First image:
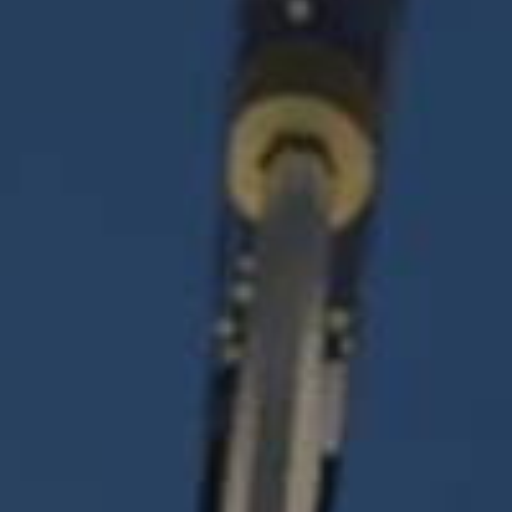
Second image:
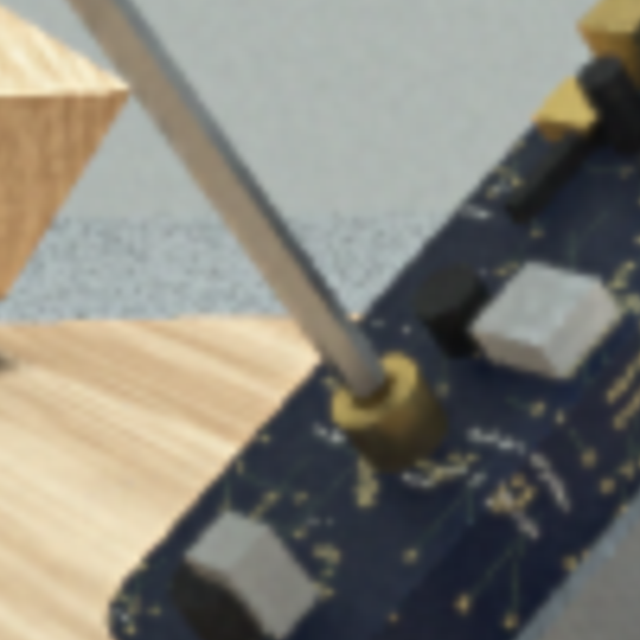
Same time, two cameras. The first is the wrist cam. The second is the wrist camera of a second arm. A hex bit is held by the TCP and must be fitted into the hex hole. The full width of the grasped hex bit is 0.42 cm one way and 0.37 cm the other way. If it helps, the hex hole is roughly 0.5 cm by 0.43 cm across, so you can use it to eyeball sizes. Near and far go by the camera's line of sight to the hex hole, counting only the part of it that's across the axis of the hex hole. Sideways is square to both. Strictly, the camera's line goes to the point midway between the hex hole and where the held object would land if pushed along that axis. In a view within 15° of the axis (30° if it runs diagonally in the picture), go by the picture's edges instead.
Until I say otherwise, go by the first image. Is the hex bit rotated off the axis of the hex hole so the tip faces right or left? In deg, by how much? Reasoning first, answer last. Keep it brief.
Tip at (299, 181)
20 mm back along its center line: (278, 392)
If it were straight, that would be at (277, 392)
The difference has a component of 0.5 px right
At about 18.42 px/mm, that's 0.5 / 18.42 = 0.0 mm
Its rear end leans asin(0.0 / 20) = 0° that way
Final answer: 0°
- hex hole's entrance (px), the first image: (297, 167)
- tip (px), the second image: (367, 383)
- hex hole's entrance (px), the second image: (373, 391)
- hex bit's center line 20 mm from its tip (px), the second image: (251, 217)
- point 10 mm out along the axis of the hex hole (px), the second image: (316, 310)
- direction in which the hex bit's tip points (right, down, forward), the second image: [0.48, 0.63, 0.61]
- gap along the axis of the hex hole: 1.1 mm
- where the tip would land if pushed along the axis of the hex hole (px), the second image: (374, 392)
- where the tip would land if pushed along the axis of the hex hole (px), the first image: (301, 169)
